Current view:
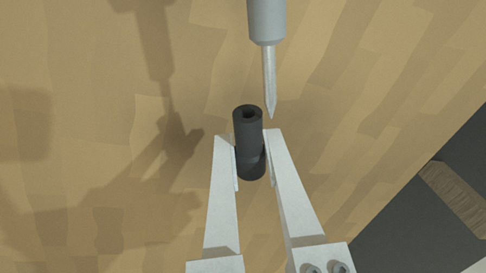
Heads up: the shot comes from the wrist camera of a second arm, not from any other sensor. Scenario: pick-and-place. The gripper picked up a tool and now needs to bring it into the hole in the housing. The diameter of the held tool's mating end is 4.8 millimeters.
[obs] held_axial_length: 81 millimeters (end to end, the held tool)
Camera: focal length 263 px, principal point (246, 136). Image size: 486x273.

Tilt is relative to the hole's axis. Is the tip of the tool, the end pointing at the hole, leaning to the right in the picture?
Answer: Yes
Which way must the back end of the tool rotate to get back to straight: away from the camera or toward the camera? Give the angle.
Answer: Toward the camera, 11°
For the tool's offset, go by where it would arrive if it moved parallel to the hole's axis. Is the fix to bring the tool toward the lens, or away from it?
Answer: Away from the lens, 6.5 mm.
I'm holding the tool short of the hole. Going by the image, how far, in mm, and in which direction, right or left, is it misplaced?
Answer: 9.3 mm, right
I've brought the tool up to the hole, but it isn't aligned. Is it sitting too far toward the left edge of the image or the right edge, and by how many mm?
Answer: The right edge, 9.3 mm
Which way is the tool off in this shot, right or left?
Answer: It's off to the right.
